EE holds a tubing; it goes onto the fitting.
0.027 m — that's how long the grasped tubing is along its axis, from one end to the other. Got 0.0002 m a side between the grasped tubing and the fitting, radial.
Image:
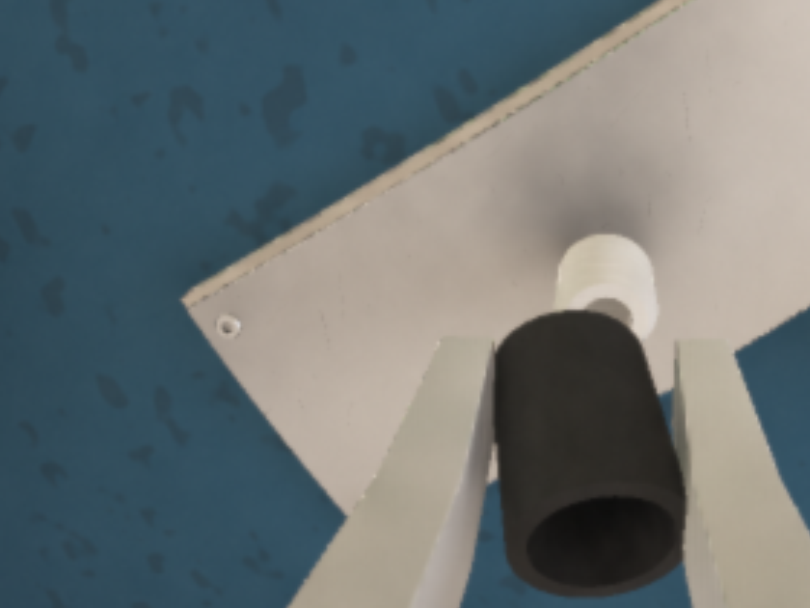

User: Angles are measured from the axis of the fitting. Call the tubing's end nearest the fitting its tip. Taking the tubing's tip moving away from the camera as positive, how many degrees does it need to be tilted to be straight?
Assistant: 13°

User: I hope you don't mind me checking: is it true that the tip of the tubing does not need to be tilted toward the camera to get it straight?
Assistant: Yes

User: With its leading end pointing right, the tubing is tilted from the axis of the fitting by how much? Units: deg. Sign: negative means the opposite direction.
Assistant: -9

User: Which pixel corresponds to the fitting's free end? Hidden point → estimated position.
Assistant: (606, 321)

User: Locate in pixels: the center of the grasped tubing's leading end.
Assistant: (568, 369)

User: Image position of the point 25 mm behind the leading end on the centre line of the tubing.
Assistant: (599, 527)

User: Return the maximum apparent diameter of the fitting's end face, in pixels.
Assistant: 83 px

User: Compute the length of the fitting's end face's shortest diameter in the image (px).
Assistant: 73 px

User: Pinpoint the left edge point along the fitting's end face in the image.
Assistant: (564, 320)

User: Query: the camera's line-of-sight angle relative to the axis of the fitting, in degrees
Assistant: 24°

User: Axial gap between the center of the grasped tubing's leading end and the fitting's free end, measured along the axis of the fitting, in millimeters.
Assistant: 13 mm

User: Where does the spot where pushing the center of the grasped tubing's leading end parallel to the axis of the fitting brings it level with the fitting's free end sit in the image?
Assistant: (571, 323)

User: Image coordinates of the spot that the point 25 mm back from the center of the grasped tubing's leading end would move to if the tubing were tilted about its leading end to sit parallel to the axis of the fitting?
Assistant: (559, 485)

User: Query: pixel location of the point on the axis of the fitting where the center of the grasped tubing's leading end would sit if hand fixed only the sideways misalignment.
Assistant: (607, 366)
